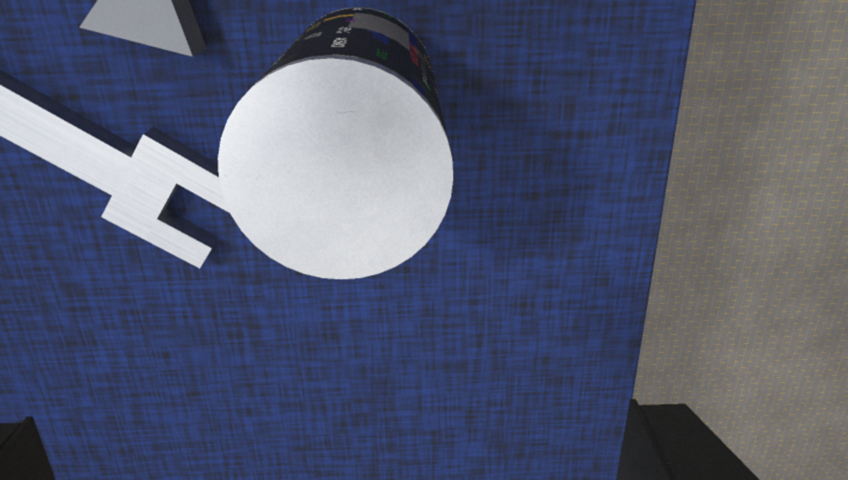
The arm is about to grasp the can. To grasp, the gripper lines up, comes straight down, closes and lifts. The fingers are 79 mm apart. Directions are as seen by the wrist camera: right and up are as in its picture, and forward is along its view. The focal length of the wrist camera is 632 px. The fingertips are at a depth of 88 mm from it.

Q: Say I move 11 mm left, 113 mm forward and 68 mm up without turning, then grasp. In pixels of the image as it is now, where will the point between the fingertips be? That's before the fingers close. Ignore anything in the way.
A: [352, 117]

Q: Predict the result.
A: It's held firmly, and lifts cleanly.

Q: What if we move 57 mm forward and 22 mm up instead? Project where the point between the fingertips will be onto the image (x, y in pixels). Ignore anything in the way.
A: [372, 274]

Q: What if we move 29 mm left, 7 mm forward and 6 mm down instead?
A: [150, 479]

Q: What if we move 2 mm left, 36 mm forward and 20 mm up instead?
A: [356, 290]

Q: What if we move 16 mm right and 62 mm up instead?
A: [451, 5]

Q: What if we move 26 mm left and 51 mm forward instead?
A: [254, 372]

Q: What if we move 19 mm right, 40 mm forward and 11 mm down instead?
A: [458, 442]

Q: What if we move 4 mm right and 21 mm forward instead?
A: [377, 411]
